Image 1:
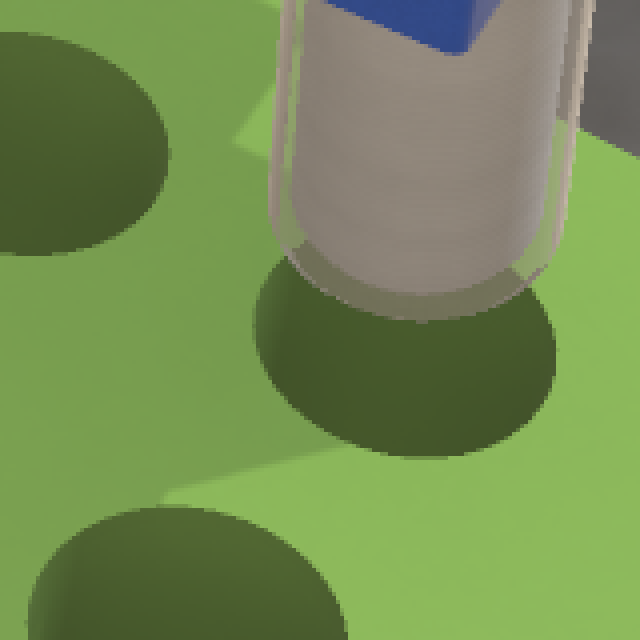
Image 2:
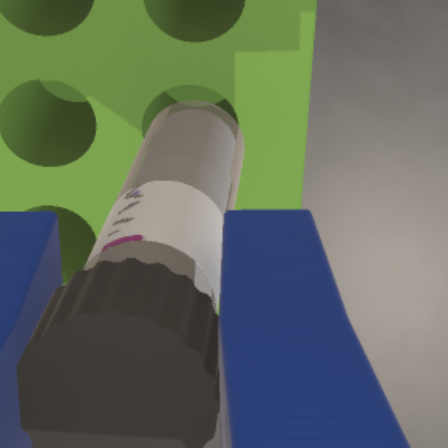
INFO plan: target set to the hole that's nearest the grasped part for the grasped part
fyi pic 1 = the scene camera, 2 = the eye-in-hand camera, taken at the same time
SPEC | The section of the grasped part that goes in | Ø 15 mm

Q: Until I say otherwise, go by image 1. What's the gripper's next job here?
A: Tilt the grasped part's tail end 5° right and 3° away from the camera, pivoting on its leading end. Shift the grasped part 1.0 mm right and 1.6 mm toward the camera. Then guide it straight in.
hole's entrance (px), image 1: (405, 338)
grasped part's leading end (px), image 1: (414, 216)
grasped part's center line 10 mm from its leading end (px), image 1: (428, 86)
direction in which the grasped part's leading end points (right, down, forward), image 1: [-0.05, 0.67, 0.74]
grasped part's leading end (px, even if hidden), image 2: (196, 143)
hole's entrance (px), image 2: (190, 129)
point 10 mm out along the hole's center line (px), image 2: (186, 160)
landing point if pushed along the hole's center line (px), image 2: (198, 121)
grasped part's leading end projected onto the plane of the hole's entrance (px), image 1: (391, 310)
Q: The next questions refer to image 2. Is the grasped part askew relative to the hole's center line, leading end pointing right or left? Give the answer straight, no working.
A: right
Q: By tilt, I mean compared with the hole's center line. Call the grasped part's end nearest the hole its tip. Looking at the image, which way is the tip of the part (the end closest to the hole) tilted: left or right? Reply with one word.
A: right
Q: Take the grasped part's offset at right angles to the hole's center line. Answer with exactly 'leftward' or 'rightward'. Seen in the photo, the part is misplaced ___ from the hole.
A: rightward
